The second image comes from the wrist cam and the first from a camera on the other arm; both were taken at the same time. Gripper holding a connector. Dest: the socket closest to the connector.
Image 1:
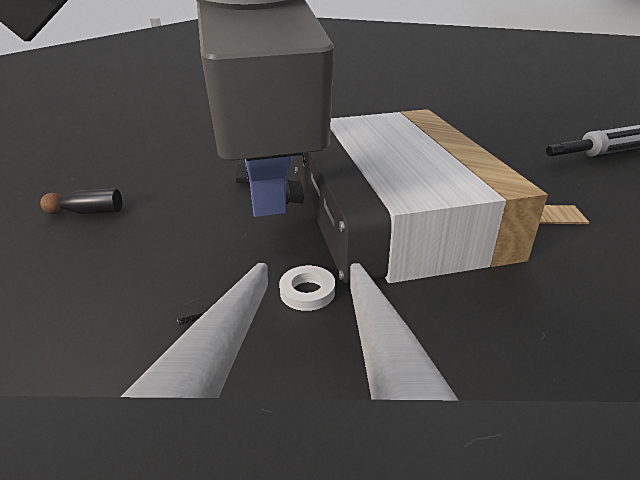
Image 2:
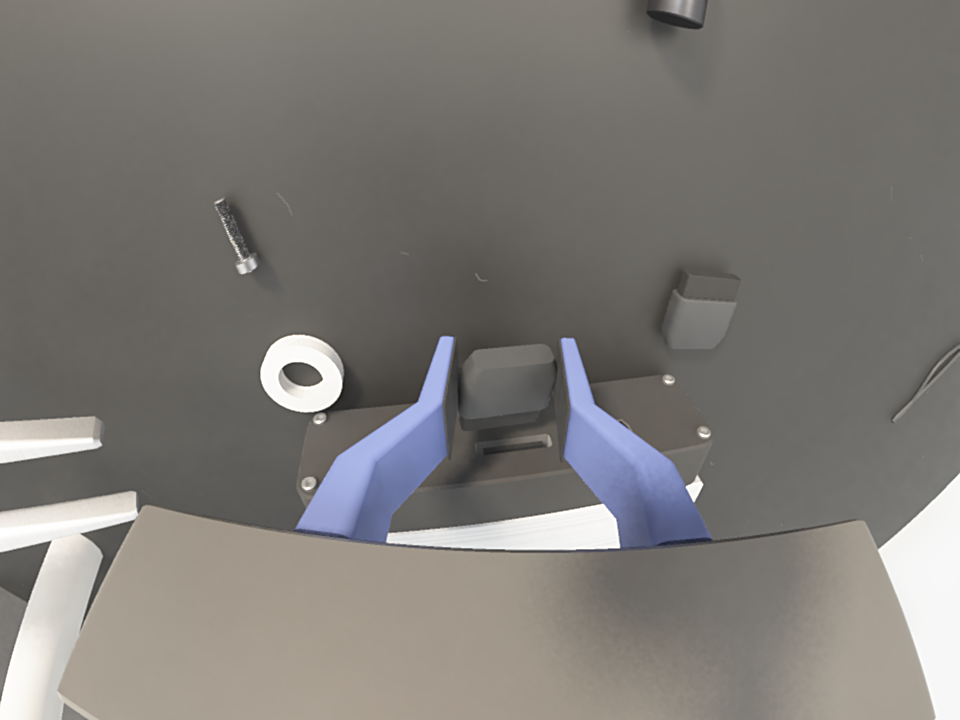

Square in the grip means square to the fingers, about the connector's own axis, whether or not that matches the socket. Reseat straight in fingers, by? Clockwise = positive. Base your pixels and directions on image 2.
+16°
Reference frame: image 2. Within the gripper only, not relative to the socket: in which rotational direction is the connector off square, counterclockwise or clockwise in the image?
Counterclockwise
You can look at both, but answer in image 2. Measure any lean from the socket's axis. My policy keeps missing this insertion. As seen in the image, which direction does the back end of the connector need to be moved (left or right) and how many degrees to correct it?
Left, 8 degrees
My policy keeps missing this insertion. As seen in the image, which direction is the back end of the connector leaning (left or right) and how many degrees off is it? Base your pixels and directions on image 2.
Right, 8 degrees
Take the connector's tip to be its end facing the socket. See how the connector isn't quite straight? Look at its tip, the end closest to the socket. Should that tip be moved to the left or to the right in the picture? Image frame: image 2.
Right
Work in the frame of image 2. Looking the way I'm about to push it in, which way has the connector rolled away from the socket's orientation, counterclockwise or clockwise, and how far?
Counterclockwise, 5°.
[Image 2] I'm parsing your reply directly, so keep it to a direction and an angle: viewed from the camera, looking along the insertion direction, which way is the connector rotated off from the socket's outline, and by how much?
counterclockwise 5°
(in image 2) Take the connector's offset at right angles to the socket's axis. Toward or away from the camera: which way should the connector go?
Toward the camera
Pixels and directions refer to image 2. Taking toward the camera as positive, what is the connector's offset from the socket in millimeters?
-2.0 mm
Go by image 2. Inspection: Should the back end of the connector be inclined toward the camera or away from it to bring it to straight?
The back end should be inclined 11° away from the camera.
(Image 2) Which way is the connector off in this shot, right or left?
It's off to the left.
